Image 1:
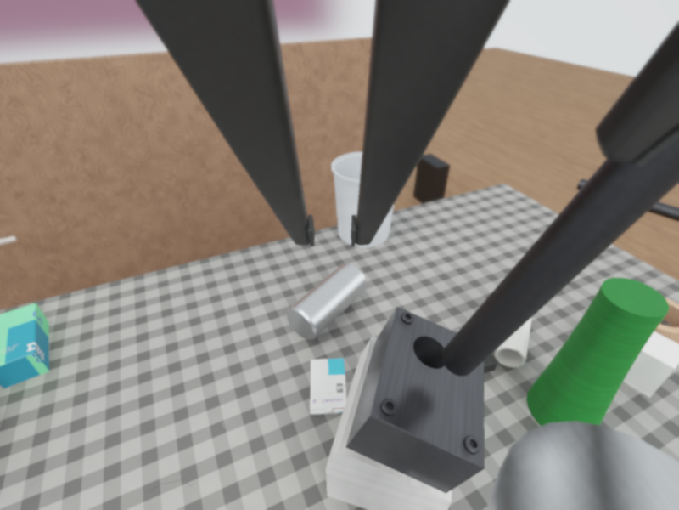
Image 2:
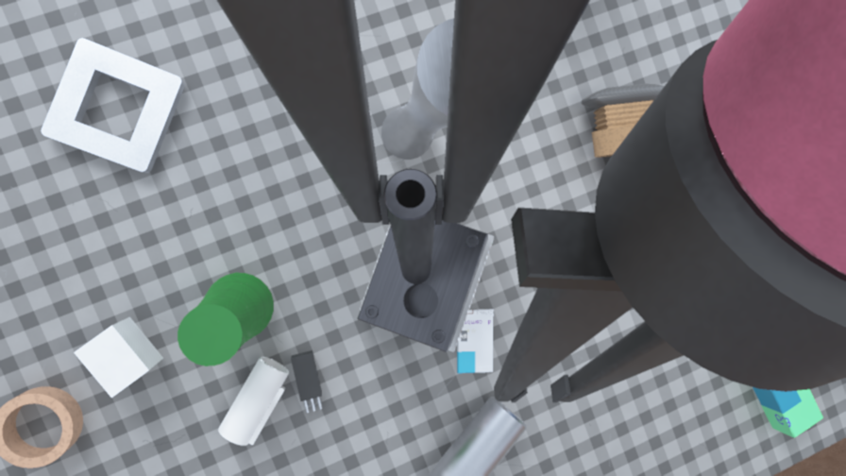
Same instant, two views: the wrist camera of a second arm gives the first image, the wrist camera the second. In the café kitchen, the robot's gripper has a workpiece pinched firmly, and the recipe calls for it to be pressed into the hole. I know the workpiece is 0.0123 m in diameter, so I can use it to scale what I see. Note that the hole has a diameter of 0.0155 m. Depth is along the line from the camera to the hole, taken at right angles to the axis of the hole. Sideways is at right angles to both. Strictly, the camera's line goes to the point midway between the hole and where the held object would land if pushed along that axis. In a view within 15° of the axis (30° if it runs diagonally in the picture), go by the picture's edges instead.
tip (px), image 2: (416, 269)
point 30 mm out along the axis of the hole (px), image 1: (466, 307)
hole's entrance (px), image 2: (420, 300)
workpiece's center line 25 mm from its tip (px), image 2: (415, 259)
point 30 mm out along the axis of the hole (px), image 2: (411, 302)
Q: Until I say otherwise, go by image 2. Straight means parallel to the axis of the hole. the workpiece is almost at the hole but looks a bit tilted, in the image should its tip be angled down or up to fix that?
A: its tip should be angled up.
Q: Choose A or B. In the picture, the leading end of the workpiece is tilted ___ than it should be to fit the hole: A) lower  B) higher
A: A
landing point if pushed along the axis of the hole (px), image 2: (420, 270)
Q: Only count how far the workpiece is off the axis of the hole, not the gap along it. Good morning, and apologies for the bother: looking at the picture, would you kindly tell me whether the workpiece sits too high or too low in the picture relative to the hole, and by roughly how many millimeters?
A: Too high, by 13.2 mm
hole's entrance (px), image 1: (430, 351)
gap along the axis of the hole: 15.7 mm
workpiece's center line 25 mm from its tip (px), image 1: (490, 325)
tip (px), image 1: (457, 359)
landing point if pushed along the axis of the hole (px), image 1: (437, 381)
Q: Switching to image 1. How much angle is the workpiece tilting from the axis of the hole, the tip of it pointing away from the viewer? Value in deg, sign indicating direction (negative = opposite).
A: 9
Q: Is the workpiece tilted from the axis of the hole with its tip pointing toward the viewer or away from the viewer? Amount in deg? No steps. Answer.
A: 9° away
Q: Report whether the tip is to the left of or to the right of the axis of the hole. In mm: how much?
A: 9.3 mm right
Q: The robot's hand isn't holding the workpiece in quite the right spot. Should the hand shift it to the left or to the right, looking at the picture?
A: It should shift it to the left.
